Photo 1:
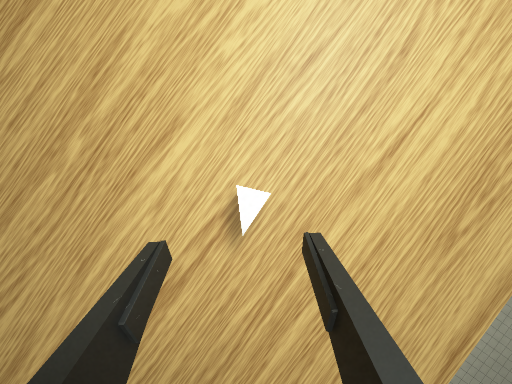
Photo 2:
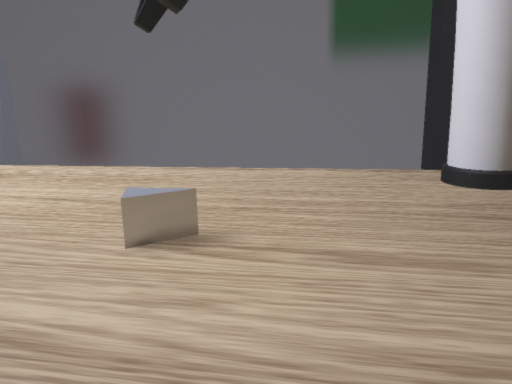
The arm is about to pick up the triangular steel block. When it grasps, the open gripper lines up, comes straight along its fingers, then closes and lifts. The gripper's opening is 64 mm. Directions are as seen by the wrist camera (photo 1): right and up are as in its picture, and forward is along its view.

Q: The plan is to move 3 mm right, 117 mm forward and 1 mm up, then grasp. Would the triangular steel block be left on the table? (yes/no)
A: yes

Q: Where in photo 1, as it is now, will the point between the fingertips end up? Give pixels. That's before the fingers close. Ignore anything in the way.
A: [250, 215]

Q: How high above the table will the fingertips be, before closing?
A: 34 mm
